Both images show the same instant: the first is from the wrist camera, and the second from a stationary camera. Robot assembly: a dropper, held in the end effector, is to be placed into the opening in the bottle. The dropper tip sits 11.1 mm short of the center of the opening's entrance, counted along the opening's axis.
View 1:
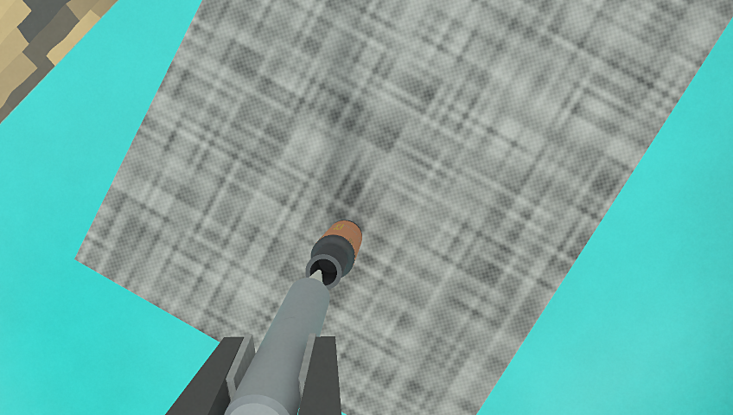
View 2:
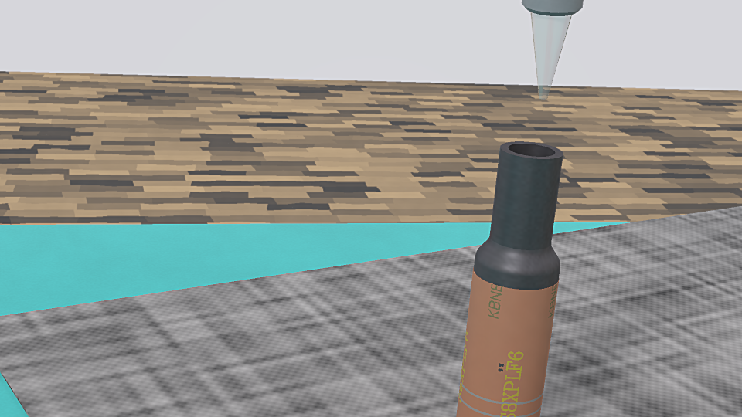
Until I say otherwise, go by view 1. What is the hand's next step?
Swing the dropper's back end 7.2° up in the image, pivoting on its leading end. Shift the dropper 3 mm down in the image. Then slide it straight in.
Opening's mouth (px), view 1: [323, 272]
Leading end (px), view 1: [318, 272]
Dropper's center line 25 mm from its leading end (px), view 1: [306, 303]
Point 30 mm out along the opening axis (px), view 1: [308, 296]
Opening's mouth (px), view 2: [531, 150]
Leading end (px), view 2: [543, 98]
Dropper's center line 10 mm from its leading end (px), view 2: [547, 53]
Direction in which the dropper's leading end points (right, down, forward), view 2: [-0.03, 0.90, 0.43]
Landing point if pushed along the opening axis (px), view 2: [536, 147]
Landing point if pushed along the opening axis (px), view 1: [323, 264]

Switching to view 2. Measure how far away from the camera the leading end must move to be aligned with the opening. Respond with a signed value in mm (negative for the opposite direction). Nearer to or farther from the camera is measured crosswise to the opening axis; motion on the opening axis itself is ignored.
-3
